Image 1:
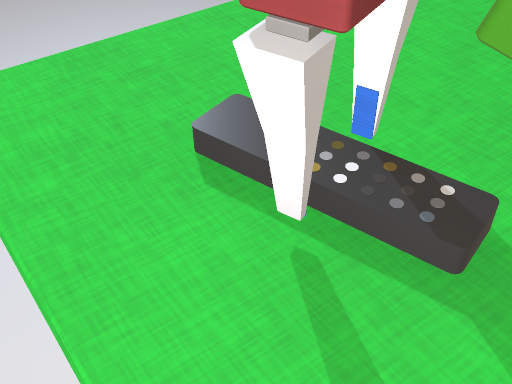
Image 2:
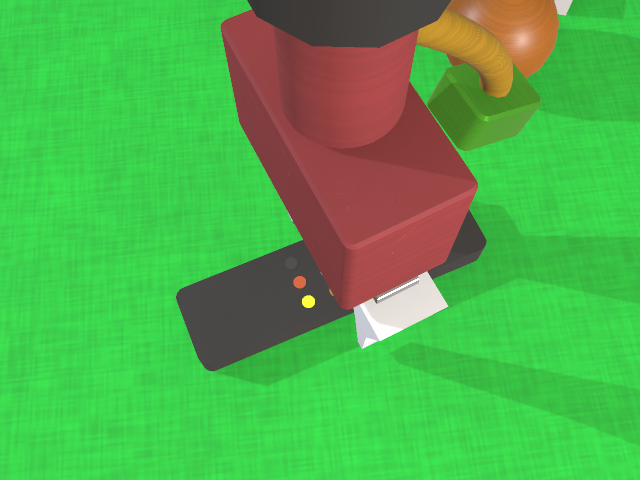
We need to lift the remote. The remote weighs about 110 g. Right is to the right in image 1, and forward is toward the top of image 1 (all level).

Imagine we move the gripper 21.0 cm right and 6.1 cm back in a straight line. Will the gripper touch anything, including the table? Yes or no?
Yes
